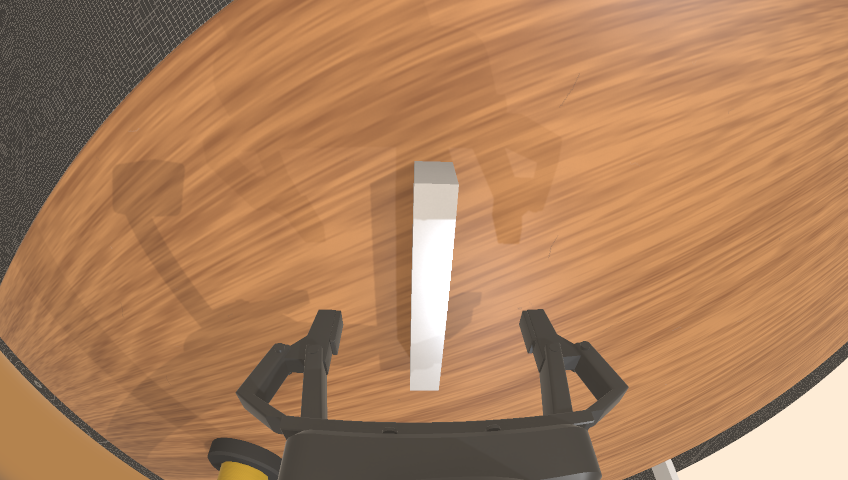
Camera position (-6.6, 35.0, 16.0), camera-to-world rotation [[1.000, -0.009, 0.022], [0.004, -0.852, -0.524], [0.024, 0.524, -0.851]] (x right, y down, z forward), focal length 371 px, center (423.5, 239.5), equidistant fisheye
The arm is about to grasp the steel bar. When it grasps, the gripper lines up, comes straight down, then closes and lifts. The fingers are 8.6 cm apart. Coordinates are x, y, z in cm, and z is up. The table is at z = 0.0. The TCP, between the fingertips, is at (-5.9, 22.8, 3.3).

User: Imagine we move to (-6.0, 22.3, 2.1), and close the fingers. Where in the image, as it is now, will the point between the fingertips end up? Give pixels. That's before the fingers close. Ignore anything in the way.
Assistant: (428, 308)

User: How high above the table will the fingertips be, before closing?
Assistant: 2.1 cm

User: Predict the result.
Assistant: It's held firmly, and lifts cleanly.

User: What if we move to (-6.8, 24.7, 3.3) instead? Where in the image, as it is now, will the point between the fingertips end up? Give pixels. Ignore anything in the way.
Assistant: (411, 287)

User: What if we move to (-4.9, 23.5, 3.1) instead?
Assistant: (452, 304)

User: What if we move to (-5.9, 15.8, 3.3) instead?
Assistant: (430, 401)
